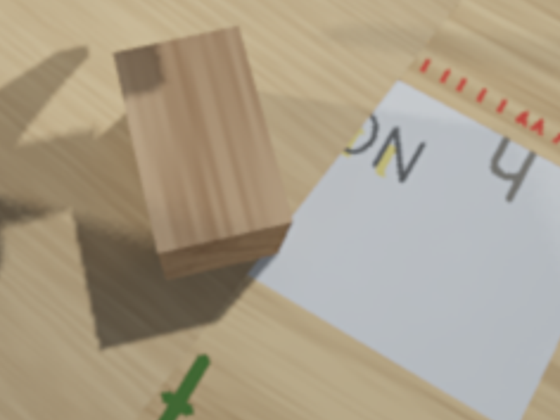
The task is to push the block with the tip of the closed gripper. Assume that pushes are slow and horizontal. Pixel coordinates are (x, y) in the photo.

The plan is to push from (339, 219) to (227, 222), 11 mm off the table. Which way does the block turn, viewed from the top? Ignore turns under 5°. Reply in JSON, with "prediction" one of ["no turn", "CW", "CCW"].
{"prediction": "CW"}
